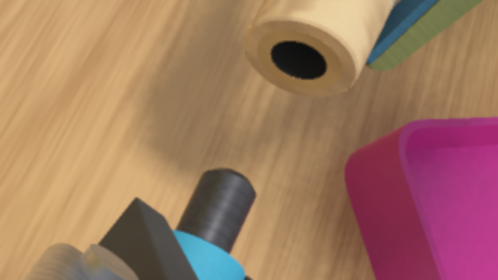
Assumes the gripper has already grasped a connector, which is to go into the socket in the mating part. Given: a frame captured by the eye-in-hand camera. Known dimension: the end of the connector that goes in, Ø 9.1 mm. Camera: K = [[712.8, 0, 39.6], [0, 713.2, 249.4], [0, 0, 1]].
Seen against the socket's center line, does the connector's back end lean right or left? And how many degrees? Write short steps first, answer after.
Leading end at (231, 178)
10 mm back along its center line: (206, 233)
If it were straight, that would be at (204, 231)
The difference has a component of 2.3 px right
At about 6.63 px/mm, that's 2.3 / 6.63 = 0.3 mm
Its back end leans asin(0.3 / 10) = 2° that way, so its leading end points left
Answer: 2° right

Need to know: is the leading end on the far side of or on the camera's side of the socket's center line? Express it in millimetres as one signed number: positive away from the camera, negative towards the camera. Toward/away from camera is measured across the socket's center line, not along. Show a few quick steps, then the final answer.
Leading end at (231, 178), socket at (298, 60)
Gap along the axis ≈ 25.5 mm
Pushed straight in, it lands at (297, 53)
Its miss has a component of 6.3 px towards the camera
Scale that way ≈ 3.81 px/mm
Offset = 6.3 / 3.81 = 1.7 mm
Answer: -1.7

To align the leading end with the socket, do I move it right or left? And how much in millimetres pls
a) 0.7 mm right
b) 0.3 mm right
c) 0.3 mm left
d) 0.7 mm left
a

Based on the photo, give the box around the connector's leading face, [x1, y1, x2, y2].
[212, 167, 251, 189]

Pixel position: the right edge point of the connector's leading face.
(250, 187)

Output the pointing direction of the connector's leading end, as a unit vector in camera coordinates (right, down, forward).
[0.46, -0.86, 0.23]

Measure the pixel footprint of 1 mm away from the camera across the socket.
3.8

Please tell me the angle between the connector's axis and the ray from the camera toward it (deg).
65

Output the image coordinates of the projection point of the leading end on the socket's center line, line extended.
(233, 184)
